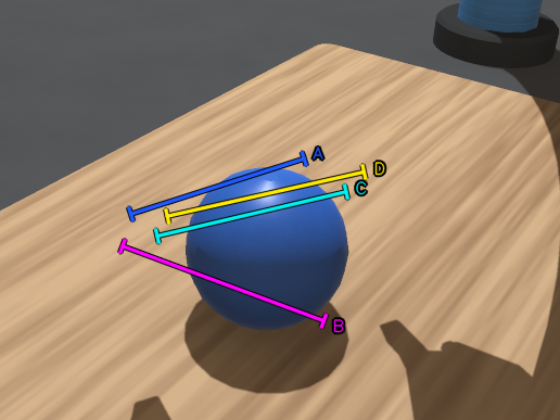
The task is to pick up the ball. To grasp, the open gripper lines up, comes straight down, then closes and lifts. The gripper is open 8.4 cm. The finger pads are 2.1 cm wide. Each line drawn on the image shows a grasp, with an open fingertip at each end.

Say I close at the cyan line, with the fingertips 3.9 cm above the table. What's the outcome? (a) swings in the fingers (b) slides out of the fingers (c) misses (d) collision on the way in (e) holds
e
